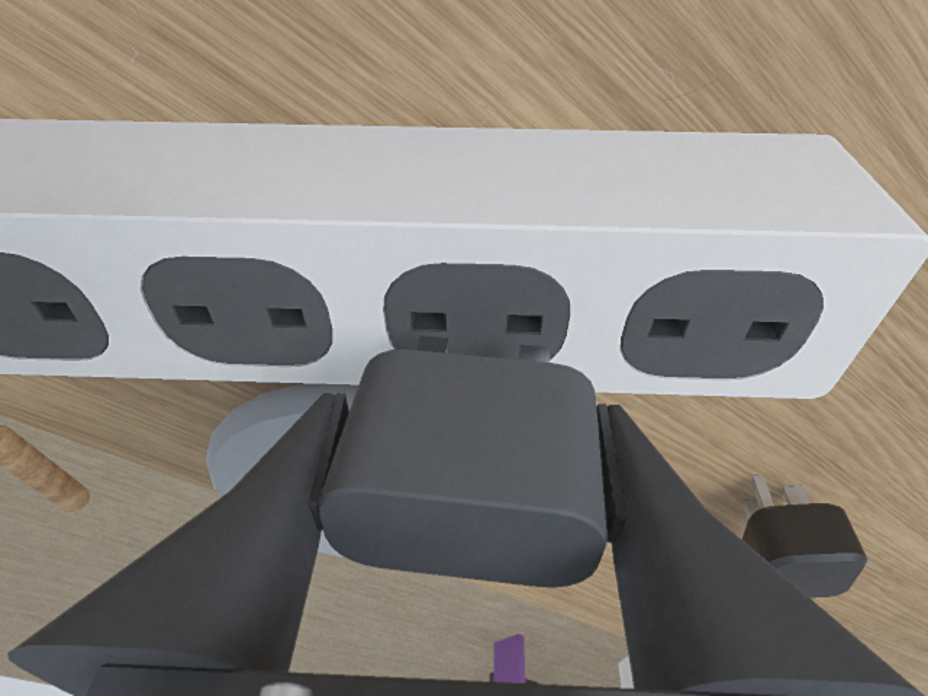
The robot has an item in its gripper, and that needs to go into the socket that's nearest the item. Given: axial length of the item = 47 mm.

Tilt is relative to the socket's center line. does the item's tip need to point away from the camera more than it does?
no

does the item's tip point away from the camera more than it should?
yes

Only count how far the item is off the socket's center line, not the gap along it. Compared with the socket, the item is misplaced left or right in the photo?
Right

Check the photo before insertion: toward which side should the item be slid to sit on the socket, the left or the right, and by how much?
The left, 2 mm

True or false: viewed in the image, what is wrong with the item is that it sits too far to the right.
True

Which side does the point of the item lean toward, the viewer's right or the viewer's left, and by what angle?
The viewer's right, 4°

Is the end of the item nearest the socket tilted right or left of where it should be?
right

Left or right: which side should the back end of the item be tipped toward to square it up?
Right
